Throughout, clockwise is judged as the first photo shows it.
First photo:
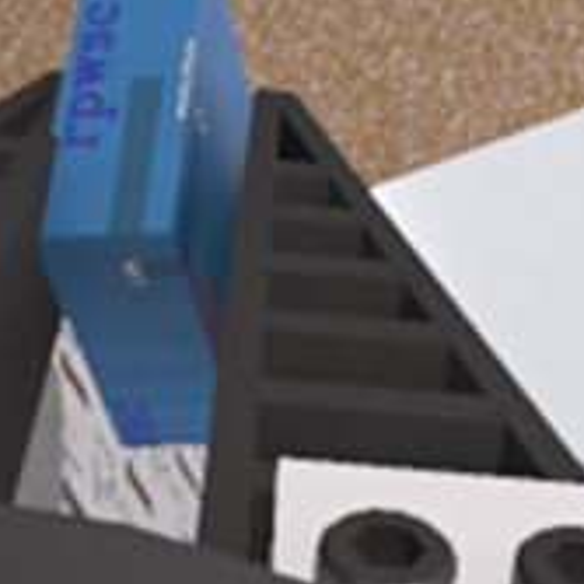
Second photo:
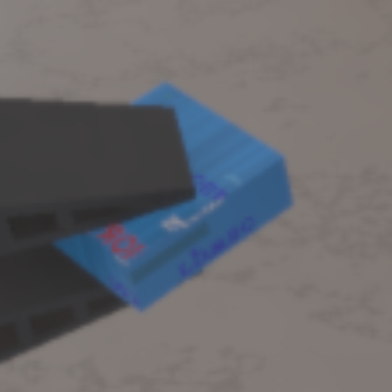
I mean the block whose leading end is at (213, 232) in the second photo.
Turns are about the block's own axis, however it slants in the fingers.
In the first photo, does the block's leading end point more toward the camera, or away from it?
away
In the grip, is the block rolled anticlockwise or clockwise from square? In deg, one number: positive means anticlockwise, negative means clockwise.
+0.3
